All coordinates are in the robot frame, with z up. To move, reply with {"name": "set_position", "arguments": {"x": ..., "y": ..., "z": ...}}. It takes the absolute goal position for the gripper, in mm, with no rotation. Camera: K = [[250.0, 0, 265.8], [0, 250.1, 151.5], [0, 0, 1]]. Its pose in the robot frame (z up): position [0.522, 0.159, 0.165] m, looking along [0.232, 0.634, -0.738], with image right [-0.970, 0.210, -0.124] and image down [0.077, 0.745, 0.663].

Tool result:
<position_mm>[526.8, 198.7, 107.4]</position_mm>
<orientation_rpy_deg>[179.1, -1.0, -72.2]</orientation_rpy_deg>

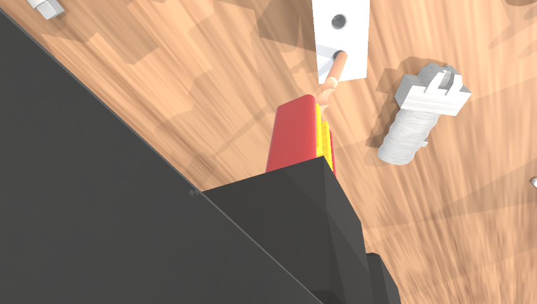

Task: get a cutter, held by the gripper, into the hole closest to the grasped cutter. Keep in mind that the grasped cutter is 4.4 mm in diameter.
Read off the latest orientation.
[179.1, -1.0, -72.2]
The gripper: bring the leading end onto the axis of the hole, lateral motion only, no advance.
{"name": "set_position", "arguments": {"x": 528.0, "y": 199.2, "z": 107.4}}
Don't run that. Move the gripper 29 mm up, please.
{"name": "set_position", "arguments": {"x": 526.8, "y": 198.7, "z": 136.4}}
